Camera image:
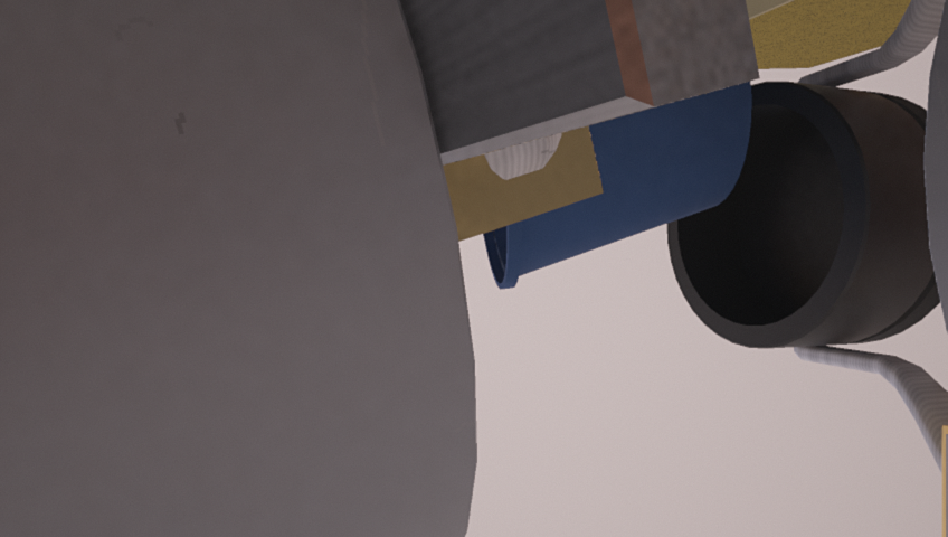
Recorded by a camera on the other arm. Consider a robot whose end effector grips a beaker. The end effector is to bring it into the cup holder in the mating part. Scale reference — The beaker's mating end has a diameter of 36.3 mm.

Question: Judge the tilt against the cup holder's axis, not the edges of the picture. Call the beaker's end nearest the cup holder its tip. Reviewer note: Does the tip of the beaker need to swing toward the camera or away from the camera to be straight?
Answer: The tip needs to swing 14° away from the camera.
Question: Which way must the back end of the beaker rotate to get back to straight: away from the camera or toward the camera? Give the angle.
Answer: Toward the camera, 14°
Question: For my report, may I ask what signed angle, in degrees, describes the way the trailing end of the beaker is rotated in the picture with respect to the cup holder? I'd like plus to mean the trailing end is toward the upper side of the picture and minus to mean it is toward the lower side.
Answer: -10°
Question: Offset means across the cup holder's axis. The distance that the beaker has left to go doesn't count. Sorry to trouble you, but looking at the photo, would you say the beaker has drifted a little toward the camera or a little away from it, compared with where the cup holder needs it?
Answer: away
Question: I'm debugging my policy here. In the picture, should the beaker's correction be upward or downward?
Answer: Downward
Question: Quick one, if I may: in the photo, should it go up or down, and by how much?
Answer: Down, 19 mm
